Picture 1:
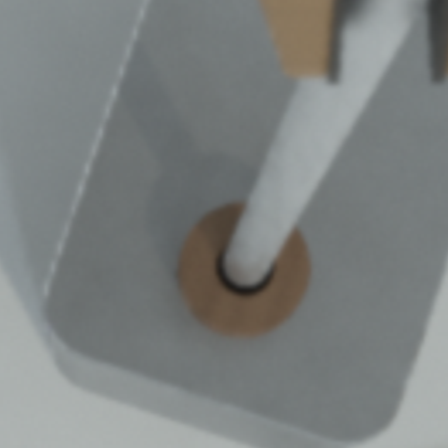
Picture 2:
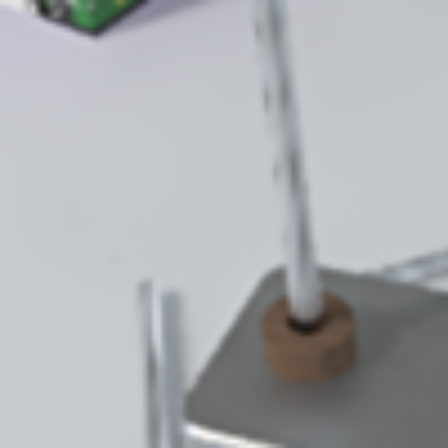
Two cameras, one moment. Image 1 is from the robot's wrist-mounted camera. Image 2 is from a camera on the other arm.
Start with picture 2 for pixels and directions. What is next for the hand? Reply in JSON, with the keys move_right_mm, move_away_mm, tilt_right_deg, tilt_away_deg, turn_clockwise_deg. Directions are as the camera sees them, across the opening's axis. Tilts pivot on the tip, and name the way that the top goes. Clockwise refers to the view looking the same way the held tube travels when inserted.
{"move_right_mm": 0.0, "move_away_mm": -0.1, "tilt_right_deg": 0, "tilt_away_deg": 0, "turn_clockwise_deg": 0}
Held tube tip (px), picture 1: (245, 263)
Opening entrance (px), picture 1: (245, 266)
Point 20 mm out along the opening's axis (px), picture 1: (259, 238)
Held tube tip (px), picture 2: (306, 310)
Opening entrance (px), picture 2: (307, 321)
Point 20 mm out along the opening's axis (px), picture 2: (294, 212)
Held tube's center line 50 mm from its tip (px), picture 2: (269, 7)
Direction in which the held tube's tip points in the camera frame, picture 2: [0.01, 0.70, 0.72]
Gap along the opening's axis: 2.0 mm
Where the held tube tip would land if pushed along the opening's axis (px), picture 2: (308, 320)
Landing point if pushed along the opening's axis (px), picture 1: (244, 266)
